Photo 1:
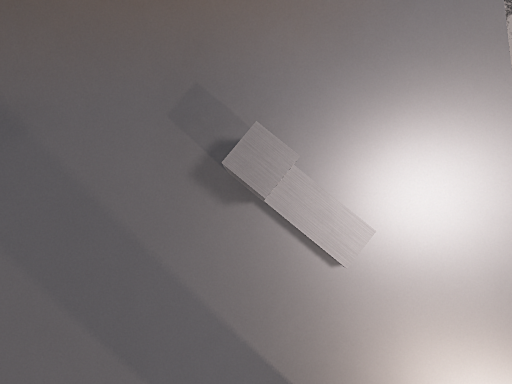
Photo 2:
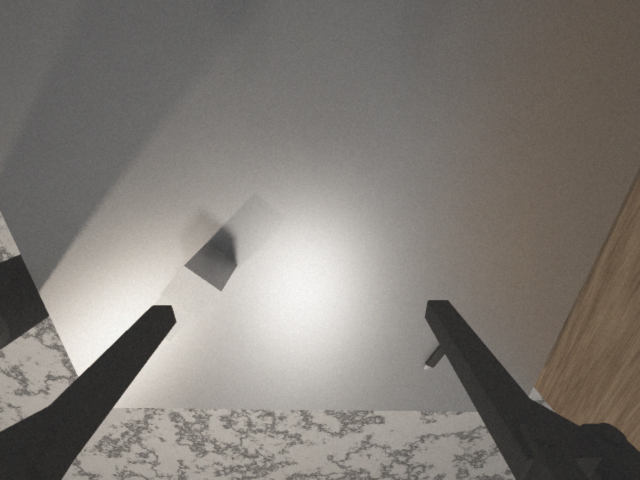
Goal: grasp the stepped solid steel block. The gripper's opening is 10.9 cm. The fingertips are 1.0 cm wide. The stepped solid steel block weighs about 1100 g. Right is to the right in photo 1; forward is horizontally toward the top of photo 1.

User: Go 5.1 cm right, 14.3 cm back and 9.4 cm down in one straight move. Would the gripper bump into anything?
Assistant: No
